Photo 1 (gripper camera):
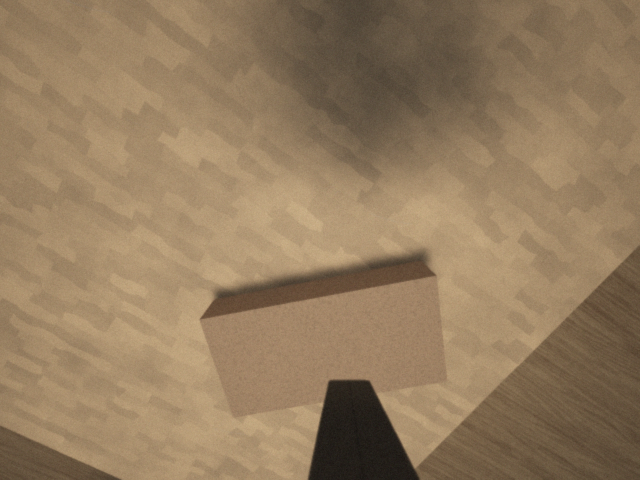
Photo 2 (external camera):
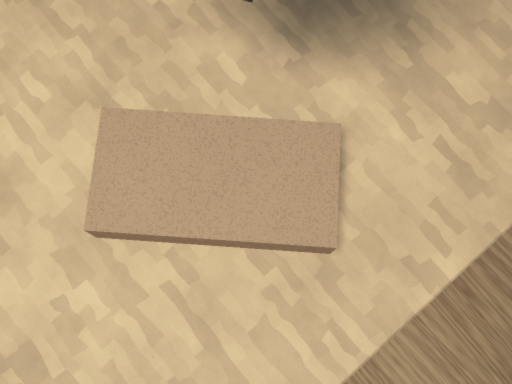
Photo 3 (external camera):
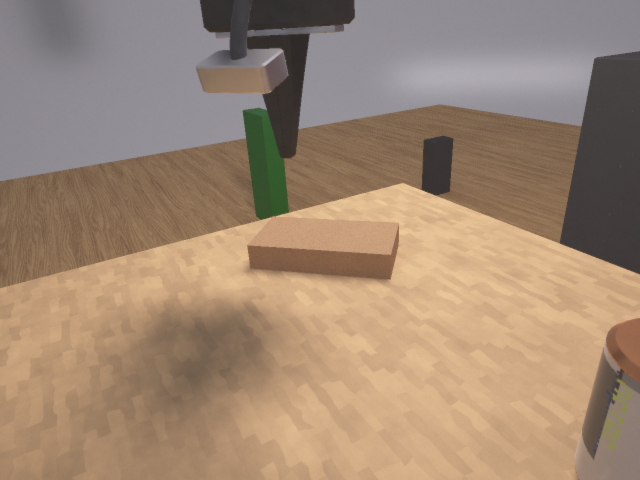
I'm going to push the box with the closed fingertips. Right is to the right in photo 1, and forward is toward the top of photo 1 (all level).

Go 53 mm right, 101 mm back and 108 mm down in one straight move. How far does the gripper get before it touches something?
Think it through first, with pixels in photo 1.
Path of the gripper's tip: (348, 391) to (399, 393)
Height above the table: 157 mm to 49 mm
Nothing is in the way.
Answer: All the way
